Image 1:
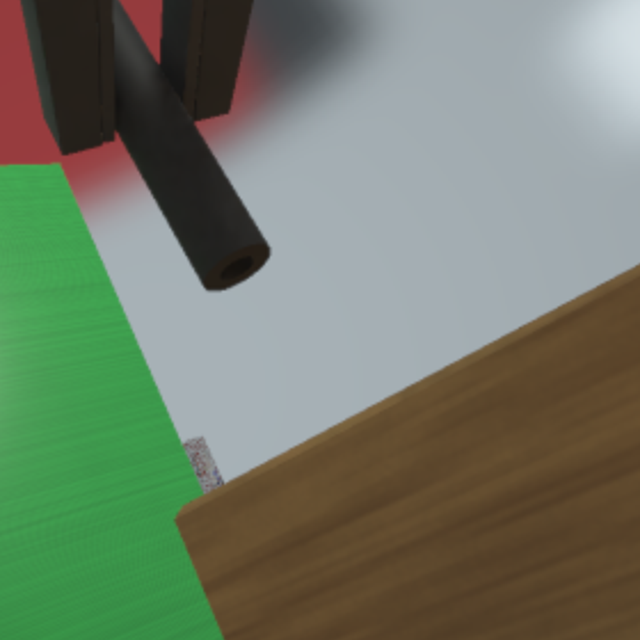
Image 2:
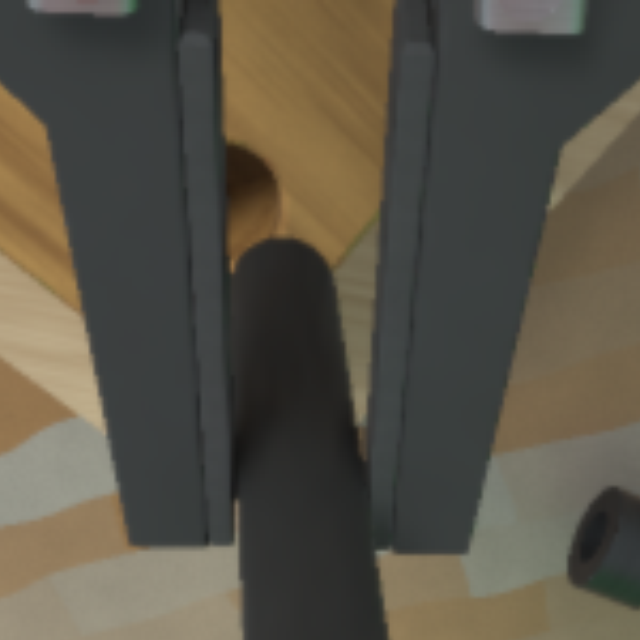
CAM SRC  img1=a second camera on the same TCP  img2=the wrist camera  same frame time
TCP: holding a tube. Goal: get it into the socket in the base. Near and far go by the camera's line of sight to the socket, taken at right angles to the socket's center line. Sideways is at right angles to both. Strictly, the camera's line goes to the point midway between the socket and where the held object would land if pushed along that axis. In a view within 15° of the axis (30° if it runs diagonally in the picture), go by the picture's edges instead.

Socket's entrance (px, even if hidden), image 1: (367, 451)
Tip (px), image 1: (237, 268)
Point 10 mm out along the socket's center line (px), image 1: (336, 392)
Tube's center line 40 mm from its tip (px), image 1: (129, 84)
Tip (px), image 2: (282, 295)
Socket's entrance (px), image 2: (227, 208)
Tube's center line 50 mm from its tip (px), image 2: (309, 571)
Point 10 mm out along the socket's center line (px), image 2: (225, 243)
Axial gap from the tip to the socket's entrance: 32.9 mm
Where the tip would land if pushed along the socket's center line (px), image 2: (284, 170)
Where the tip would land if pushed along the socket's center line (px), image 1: (335, 460)
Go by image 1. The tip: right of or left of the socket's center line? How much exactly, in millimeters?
Left, 4.5 mm
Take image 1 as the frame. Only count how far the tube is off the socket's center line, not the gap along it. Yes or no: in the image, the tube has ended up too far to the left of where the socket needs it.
Yes
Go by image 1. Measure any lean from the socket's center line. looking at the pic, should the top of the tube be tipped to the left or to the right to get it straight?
right
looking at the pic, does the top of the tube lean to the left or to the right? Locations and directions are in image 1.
left
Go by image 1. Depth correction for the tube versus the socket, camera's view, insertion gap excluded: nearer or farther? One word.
farther
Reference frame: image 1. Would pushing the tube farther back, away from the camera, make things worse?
No
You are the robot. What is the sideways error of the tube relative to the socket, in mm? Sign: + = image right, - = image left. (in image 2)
+6.8 mm
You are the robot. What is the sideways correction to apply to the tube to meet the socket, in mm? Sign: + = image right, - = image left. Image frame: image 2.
-6.8 mm
